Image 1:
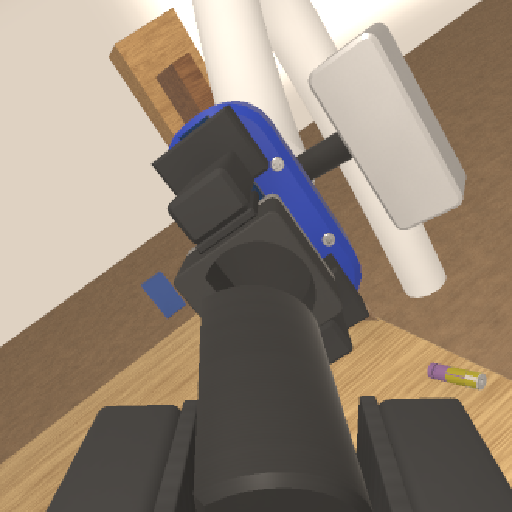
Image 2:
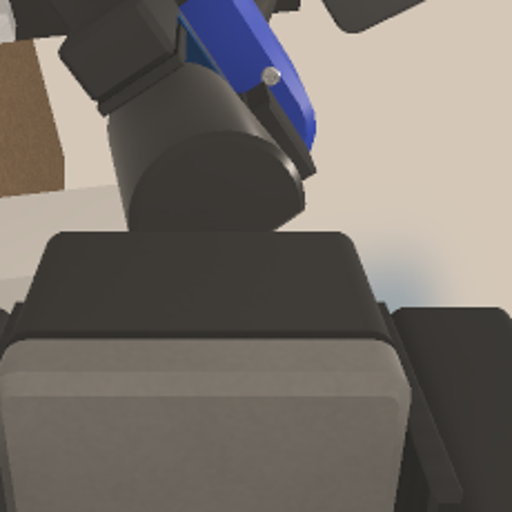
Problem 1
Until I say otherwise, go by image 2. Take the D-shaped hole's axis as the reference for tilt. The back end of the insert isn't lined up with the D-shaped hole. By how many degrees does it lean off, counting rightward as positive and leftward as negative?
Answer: -11°

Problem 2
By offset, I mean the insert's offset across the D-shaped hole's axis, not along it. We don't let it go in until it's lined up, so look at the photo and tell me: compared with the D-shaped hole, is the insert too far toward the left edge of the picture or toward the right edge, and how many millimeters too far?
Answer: Toward the right edge, 3.1 mm

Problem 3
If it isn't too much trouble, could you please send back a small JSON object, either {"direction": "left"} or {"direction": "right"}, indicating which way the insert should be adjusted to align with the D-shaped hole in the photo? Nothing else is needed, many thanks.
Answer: {"direction": "left"}
